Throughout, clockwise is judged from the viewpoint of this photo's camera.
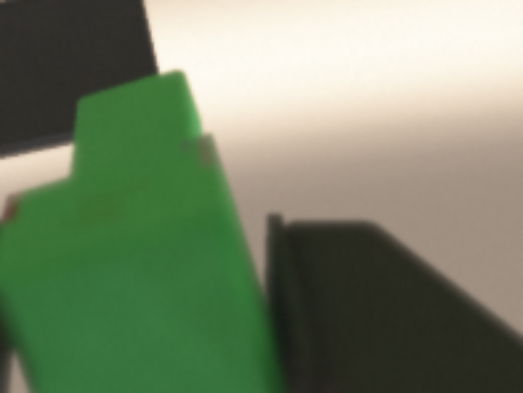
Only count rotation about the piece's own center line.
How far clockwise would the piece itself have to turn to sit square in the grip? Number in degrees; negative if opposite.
+19
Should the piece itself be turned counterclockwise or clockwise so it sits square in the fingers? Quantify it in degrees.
Clockwise, 19°
